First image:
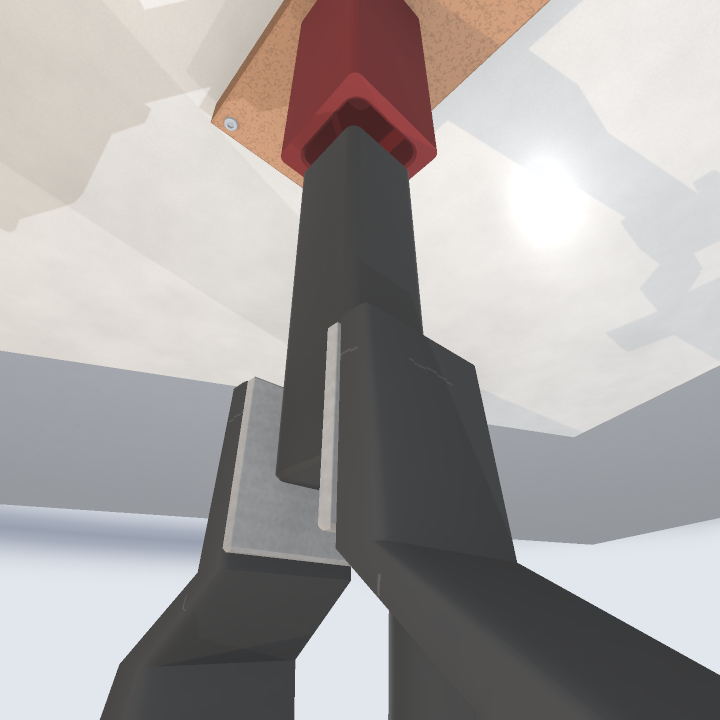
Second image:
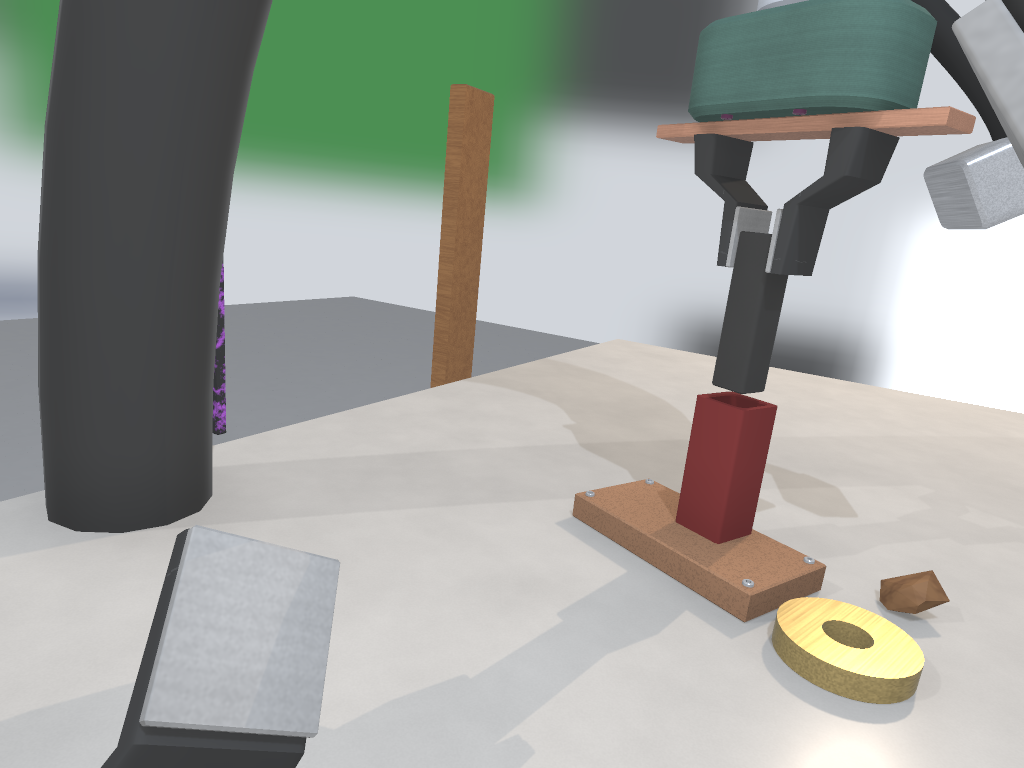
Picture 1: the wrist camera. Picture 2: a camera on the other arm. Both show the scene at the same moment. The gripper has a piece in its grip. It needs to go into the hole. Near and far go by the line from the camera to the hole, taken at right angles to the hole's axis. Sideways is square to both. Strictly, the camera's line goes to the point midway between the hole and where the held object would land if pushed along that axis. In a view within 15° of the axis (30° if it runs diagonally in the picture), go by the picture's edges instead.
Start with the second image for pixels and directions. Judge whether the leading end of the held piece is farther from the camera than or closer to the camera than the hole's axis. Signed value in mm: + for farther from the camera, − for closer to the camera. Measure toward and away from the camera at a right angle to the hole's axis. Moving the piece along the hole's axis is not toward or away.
0.5

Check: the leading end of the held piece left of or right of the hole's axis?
Left

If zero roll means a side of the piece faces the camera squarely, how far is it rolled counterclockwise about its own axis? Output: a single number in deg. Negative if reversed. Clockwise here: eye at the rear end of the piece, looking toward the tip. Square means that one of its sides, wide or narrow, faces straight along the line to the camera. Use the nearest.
-35

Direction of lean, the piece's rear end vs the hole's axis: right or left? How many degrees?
0°

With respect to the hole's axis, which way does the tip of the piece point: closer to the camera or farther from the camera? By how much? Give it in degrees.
0°
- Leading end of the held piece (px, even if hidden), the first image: x=356, y=173
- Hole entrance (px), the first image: x=358, y=155
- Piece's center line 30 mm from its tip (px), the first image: x=355, y=273
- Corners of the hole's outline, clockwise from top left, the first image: x=355, y=93, x=419, y=153, x=360, y=204, x=298, y=157
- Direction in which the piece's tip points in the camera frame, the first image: [-0.01, -0.85, 0.52]
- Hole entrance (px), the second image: x=737, y=400
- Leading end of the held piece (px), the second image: x=737, y=388
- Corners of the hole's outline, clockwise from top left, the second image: x=706, y=396, x=732, y=393, x=768, y=404, x=741, y=408
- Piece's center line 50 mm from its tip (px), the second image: x=759, y=279
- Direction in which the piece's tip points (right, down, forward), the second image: [-0.10, 0.96, 0.27]
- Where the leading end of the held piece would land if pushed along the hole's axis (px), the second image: x=735, y=399
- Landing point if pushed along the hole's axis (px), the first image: x=356, y=158

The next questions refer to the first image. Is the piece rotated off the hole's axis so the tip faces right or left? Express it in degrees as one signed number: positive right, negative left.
-1
